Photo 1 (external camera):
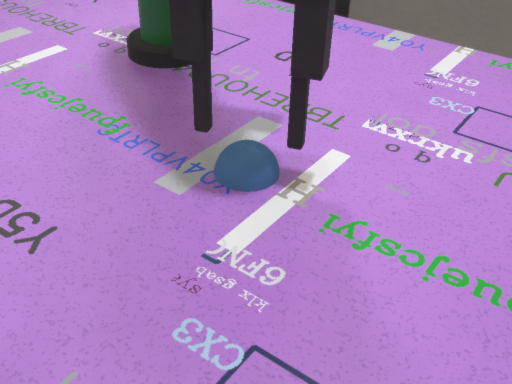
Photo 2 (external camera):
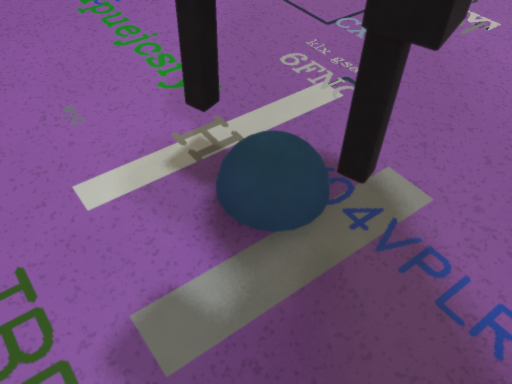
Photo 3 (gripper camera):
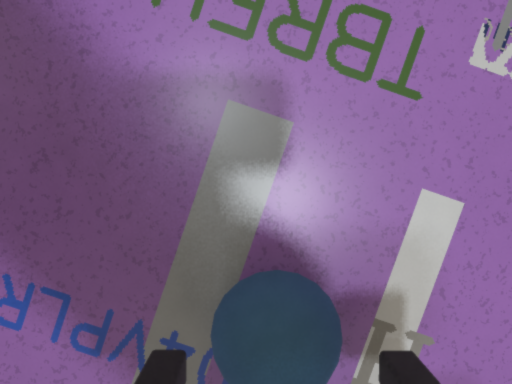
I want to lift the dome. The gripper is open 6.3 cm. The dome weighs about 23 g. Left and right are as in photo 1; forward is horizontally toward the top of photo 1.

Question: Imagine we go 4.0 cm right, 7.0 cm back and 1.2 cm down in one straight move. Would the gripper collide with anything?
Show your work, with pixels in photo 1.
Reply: Path of the gripper's tip: [248, 137] to [305, 205]
Height above the table: 3.2 cm to 2.0 cm
Nothing is in the way.
Answer: No
